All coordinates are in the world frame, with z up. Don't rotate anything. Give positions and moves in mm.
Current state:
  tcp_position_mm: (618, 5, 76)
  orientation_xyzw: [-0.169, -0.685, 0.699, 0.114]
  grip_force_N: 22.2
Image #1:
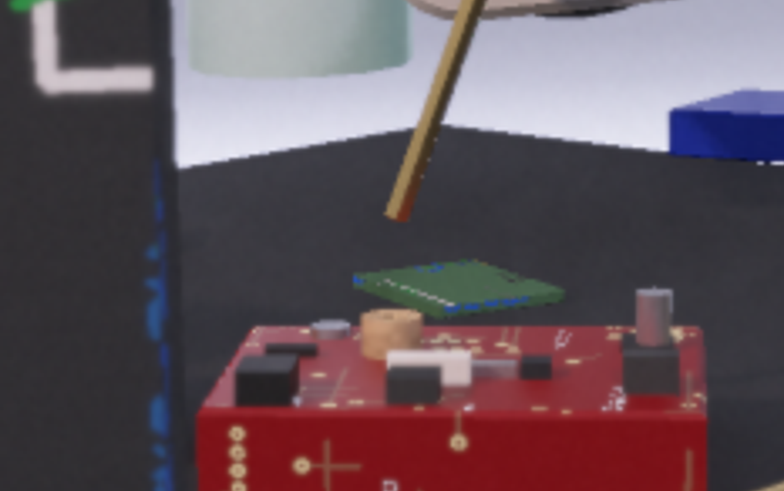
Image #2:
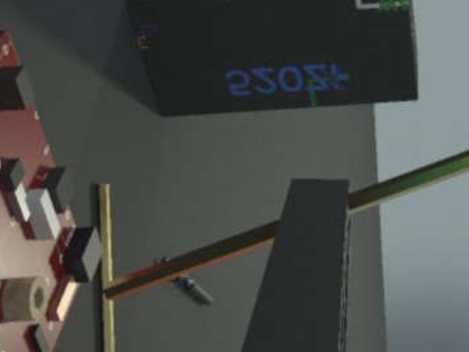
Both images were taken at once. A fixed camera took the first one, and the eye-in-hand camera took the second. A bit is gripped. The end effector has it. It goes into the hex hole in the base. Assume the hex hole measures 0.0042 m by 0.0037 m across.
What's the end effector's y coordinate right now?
5 mm
